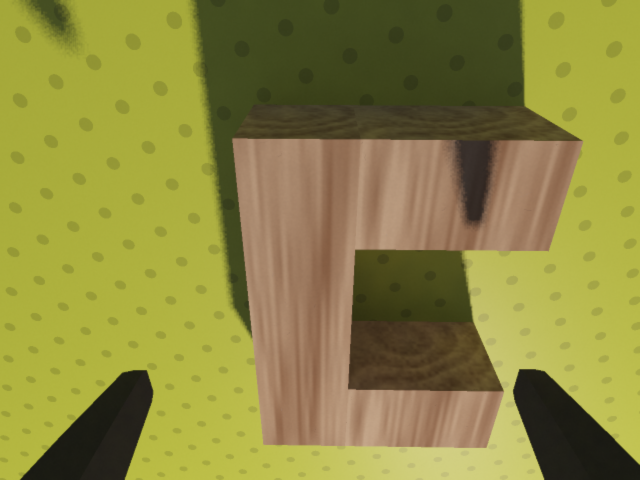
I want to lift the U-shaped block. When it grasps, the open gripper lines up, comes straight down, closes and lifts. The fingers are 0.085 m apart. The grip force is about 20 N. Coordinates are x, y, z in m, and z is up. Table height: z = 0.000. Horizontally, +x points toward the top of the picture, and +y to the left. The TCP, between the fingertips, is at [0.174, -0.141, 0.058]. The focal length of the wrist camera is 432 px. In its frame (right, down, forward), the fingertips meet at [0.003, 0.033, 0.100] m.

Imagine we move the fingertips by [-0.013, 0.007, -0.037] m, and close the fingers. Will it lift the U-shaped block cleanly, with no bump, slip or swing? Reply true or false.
true

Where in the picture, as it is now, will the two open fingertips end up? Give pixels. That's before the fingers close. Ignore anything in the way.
[176, 319] and [439, 317]
